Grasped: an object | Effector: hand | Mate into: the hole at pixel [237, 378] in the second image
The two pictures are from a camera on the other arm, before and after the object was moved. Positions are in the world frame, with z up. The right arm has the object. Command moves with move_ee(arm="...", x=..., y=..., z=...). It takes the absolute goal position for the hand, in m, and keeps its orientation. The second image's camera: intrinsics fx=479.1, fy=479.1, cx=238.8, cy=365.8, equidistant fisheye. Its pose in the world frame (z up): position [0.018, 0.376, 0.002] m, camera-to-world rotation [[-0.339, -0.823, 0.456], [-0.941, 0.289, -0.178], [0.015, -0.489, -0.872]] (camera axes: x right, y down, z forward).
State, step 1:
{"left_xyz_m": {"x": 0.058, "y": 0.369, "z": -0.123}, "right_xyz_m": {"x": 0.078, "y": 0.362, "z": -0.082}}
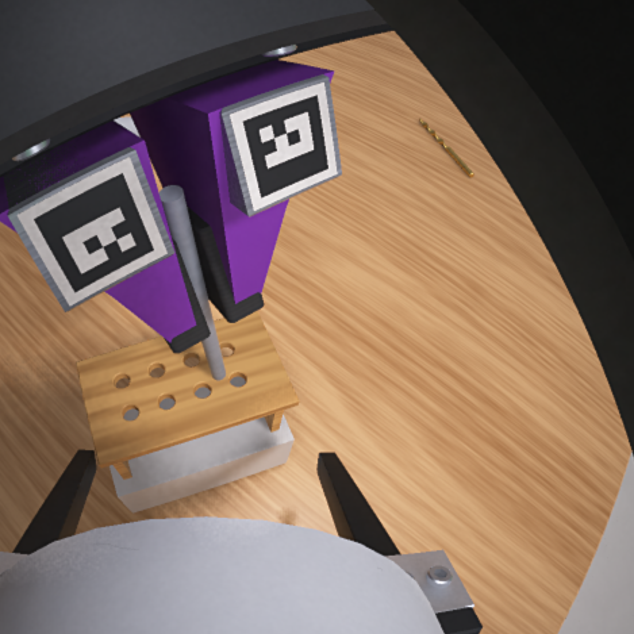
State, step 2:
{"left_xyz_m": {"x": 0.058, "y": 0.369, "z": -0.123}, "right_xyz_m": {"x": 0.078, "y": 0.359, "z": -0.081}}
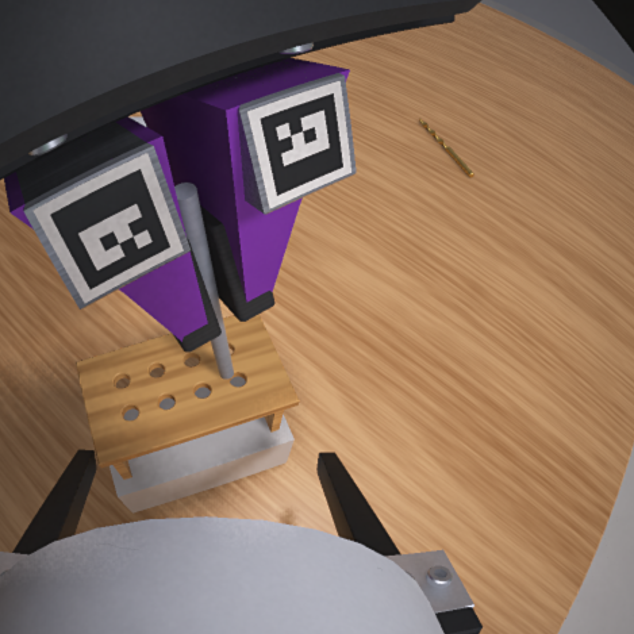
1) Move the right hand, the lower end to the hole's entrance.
move_ee(arm="right", x=0.076, y=0.356, z=-0.082)

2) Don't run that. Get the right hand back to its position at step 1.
move_ee(arm="right", x=0.078, y=0.362, z=-0.082)
